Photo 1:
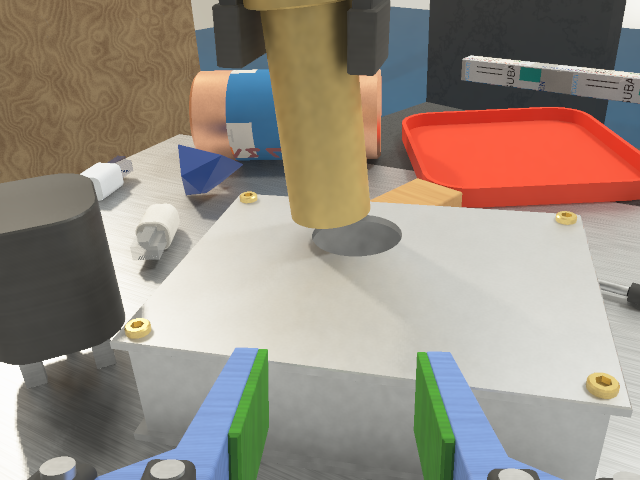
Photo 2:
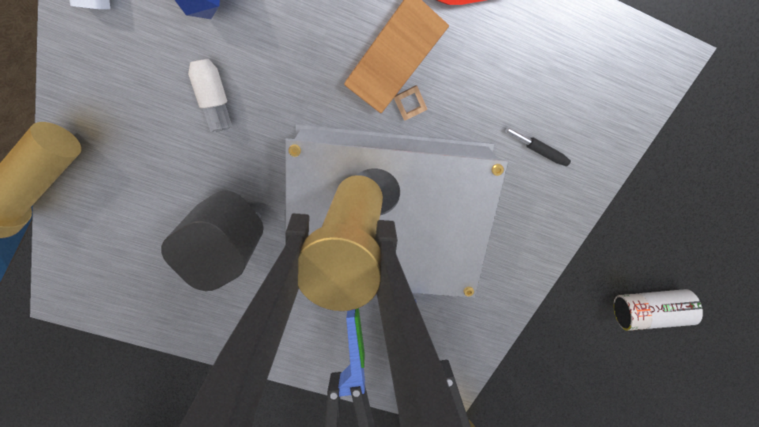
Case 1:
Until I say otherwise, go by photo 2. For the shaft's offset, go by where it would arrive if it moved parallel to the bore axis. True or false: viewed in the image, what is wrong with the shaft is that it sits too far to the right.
False

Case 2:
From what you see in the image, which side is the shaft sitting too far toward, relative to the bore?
The left

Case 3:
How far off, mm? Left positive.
9 mm

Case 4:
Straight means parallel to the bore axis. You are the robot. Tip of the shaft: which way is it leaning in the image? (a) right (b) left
a

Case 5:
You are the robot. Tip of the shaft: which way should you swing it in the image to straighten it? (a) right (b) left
b

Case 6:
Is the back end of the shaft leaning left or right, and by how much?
Left, 4.1°
